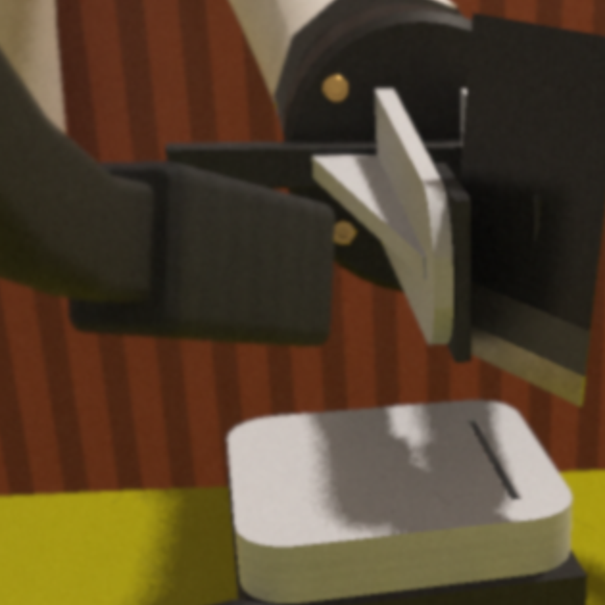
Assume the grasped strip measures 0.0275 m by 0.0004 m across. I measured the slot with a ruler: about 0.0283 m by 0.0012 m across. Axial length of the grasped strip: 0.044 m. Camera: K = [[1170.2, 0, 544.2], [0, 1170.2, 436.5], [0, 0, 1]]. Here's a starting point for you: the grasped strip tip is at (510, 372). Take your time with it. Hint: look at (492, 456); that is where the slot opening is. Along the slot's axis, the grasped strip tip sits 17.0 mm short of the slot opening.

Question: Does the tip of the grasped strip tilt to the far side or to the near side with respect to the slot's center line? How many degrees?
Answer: 1° to the near side
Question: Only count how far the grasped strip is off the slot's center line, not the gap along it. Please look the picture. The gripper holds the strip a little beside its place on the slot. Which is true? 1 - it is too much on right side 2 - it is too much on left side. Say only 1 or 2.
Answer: 1
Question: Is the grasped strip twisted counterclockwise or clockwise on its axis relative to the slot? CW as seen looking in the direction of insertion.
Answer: Counterclockwise
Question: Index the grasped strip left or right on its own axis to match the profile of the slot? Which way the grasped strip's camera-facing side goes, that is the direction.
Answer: Left
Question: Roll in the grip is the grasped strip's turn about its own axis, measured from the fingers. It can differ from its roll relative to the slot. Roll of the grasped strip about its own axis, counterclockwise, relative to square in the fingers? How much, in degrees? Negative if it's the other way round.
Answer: 30
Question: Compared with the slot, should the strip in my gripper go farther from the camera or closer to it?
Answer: It should go farther from the camera.
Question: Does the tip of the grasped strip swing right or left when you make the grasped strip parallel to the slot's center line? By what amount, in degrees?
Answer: 5° right
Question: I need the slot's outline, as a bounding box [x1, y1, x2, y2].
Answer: [468, 419, 520, 498]
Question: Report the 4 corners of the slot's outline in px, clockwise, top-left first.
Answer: (468, 420), (475, 419), (520, 498), (512, 498)
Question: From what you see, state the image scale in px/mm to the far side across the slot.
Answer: 2.8
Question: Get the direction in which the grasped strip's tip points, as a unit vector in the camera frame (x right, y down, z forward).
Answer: [-0.10, 0.92, 0.38]
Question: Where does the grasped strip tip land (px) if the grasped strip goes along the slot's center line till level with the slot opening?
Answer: (509, 485)
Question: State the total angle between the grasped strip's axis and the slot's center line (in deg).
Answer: 5
